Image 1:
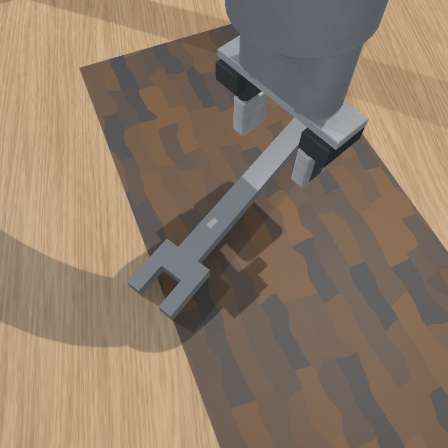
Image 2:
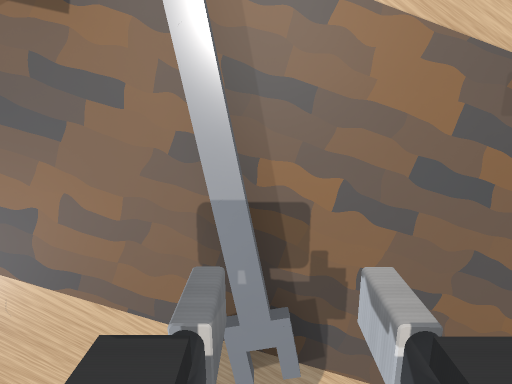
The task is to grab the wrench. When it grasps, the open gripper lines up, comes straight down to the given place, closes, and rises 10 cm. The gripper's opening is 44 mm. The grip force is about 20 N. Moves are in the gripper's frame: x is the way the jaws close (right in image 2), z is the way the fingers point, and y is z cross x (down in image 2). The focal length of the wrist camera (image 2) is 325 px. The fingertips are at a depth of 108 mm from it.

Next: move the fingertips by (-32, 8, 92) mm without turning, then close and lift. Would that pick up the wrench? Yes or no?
Yes
